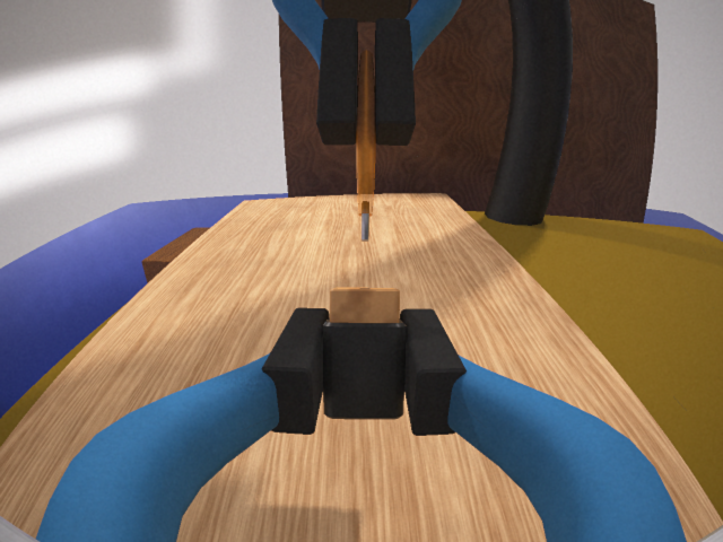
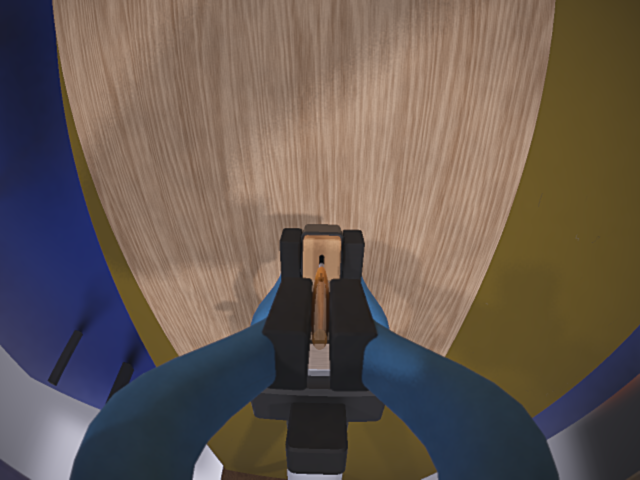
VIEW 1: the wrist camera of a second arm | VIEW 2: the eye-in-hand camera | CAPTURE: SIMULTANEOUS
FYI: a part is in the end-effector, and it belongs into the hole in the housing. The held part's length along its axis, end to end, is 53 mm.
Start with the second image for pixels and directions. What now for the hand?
It's lined up and straight, so push it straight in.
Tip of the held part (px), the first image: (365, 240)
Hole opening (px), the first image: (364, 288)
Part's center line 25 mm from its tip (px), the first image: (365, 143)
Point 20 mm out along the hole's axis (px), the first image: (365, 206)
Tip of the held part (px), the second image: (321, 268)
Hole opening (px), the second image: (321, 260)
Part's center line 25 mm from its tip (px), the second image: (320, 293)
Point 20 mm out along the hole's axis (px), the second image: (321, 275)
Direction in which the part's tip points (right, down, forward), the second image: [0.01, -0.21, 0.98]
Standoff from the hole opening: 12 mm
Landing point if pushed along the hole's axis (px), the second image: (321, 260)
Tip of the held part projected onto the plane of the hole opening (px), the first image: (364, 288)
